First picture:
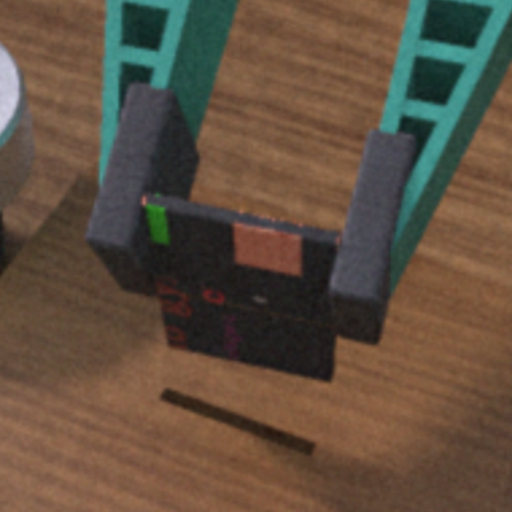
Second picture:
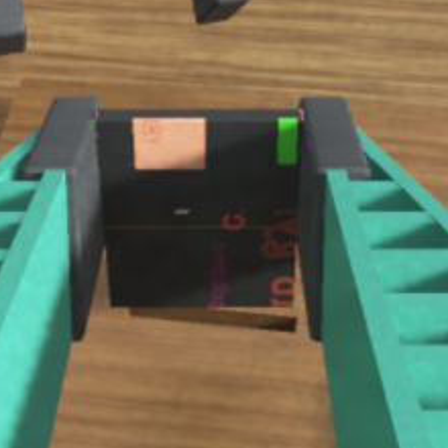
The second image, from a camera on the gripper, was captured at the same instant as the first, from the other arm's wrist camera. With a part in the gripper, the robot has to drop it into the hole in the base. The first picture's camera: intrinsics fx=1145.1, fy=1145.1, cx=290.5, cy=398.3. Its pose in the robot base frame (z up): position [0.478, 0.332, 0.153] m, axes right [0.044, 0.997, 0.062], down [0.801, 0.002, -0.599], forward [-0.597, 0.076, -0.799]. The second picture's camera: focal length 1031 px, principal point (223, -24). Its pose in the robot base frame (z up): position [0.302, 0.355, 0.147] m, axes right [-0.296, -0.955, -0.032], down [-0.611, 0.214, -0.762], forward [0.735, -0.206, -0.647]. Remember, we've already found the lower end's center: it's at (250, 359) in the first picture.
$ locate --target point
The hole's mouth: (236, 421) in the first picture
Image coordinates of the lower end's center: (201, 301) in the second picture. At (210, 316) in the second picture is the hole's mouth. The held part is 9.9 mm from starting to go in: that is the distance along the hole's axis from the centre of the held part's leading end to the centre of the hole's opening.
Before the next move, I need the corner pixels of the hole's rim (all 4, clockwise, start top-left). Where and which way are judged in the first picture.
(165, 387), (317, 443), (310, 456), (158, 399)
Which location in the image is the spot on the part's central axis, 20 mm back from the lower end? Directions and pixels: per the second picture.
(200, 190)
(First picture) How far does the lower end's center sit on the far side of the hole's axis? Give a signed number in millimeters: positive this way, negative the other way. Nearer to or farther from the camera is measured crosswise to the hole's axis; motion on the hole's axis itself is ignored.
4
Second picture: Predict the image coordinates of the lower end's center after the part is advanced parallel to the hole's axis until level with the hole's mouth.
(205, 342)
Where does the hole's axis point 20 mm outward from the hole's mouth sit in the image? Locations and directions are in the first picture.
(240, 333)
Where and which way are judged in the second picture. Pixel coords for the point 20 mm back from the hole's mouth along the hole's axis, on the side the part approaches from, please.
(204, 230)
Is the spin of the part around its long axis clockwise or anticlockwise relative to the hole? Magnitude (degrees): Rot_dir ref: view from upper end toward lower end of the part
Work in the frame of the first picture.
Anticlockwise, 8 deg
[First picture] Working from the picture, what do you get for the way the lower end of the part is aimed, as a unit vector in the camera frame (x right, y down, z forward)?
[0.01, 0.49, 0.87]
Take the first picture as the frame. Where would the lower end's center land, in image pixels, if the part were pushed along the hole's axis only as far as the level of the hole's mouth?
(248, 401)
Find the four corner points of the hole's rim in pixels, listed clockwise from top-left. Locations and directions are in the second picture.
(127, 299), (297, 317), (295, 333), (123, 315)
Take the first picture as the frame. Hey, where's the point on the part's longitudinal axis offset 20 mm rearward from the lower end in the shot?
(245, 277)
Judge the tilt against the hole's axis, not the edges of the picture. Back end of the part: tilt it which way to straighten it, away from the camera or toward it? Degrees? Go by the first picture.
Away from the camera, 7°
